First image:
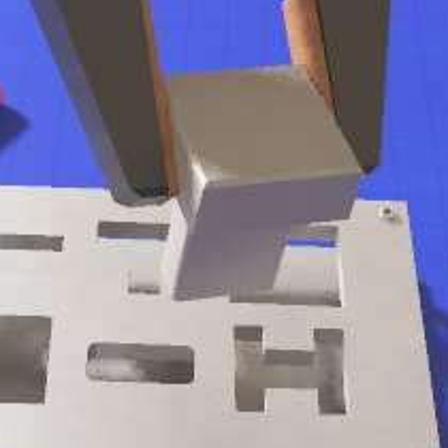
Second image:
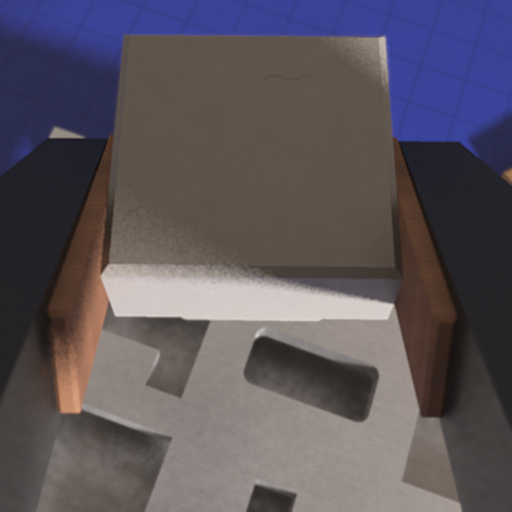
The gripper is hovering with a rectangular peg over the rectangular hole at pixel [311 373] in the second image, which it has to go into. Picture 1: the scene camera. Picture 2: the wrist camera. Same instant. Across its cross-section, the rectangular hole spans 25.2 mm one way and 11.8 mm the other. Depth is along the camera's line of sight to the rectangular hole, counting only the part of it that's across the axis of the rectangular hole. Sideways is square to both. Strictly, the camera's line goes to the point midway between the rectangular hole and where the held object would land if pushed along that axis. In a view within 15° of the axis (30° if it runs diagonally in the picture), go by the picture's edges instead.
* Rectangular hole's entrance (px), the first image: [141, 363]
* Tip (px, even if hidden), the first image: [216, 281]
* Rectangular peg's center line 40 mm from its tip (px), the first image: [250, 147]
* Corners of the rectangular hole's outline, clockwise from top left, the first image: [88, 341], [195, 346], [194, 384], [85, 380]
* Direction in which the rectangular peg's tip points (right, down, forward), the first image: [-0.14, 0.72, 0.68]
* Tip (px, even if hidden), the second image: [251, 291]
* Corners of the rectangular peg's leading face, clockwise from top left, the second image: [185, 266], [317, 268], [318, 317], [183, 315]
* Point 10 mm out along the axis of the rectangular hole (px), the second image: [320, 359]
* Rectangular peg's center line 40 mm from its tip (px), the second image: [252, 173]
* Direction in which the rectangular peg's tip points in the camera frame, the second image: [0.01, 0.47, 0.88]
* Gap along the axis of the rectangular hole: 2.92 cm
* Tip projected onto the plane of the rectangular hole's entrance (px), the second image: [235, 342]
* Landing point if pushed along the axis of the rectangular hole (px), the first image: [208, 367]

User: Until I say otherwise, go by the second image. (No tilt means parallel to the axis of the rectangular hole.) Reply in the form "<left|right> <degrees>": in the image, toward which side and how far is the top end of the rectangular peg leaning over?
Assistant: left 6

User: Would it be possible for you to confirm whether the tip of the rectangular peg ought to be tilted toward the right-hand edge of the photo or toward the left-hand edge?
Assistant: It ought to be tilted toward the left-hand edge.

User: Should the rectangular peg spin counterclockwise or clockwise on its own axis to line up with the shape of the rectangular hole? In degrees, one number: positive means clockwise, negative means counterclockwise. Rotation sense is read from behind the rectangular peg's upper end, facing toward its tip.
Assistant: 18

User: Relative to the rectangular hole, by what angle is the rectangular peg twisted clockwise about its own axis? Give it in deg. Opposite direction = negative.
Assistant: -18

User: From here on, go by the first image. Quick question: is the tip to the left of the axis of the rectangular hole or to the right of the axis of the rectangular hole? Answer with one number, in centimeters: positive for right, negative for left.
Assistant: 1.59

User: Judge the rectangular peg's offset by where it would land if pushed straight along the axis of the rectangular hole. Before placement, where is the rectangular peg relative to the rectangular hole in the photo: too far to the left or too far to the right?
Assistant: It's too far to the right.
